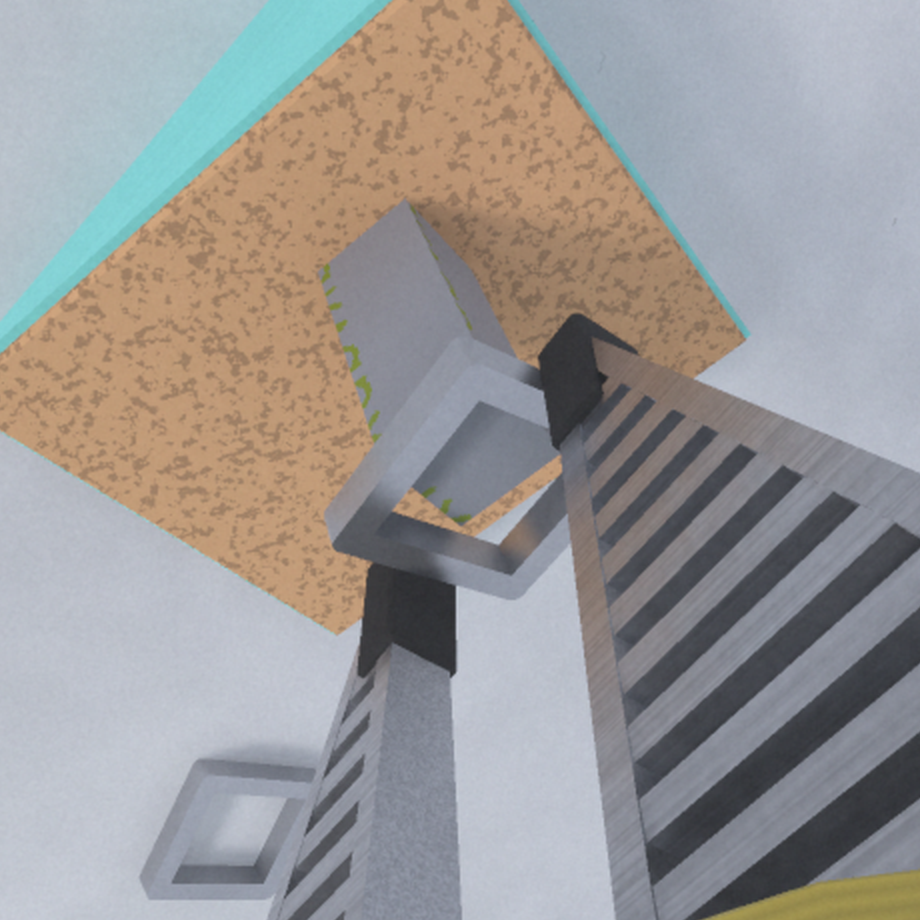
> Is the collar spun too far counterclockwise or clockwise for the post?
Counterclockwise
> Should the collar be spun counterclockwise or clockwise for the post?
Clockwise
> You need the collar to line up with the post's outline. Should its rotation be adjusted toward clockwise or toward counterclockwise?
It should be adjusted toward clockwise.
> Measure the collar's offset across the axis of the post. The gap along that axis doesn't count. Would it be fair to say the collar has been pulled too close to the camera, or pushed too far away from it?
pushed
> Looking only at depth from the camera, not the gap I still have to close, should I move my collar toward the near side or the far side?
Toward the near side.
